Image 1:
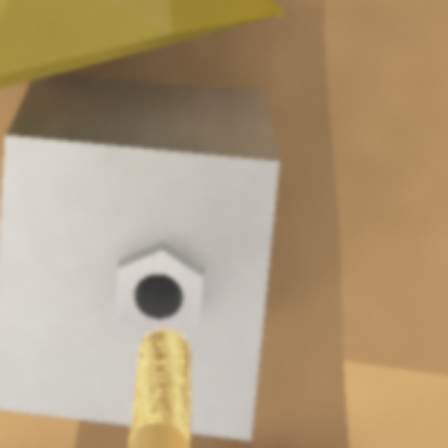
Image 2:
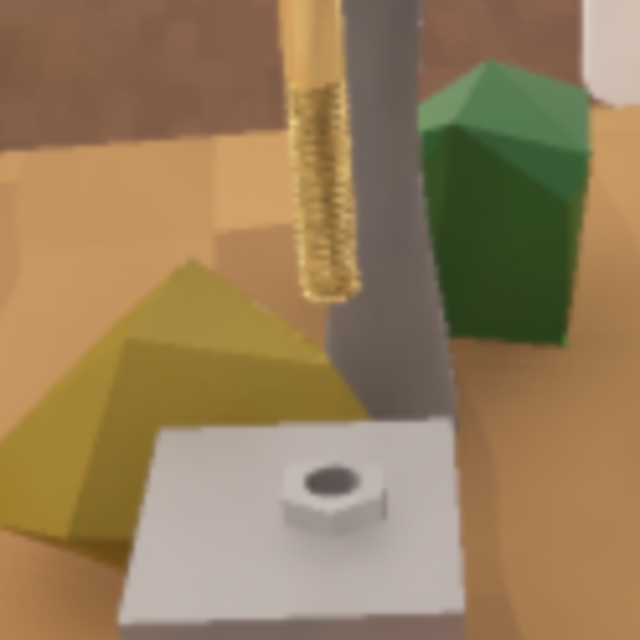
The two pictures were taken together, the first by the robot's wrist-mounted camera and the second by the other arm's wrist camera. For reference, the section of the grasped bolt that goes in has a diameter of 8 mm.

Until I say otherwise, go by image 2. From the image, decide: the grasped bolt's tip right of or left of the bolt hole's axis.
Right
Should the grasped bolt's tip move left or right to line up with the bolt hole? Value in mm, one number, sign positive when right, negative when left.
-2
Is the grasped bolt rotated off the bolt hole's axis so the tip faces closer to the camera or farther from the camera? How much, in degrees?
0°
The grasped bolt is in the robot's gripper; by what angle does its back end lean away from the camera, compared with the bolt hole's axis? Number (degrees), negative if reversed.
0
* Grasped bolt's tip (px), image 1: (164, 351)
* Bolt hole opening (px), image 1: (158, 296)
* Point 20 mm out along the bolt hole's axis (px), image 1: (155, 347)
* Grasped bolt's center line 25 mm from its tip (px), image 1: (160, 432)
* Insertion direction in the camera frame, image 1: [0.16, -0.20, 0.97]
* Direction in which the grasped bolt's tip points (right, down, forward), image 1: [0.16, -0.19, 0.97]
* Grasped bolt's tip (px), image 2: (330, 291)
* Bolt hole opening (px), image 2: (332, 481)
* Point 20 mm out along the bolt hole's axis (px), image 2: (323, 358)
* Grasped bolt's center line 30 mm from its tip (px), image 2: (314, 71)
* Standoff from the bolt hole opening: 28 mm
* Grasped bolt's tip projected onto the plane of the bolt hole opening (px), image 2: (342, 468)
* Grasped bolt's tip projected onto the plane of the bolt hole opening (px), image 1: (168, 278)
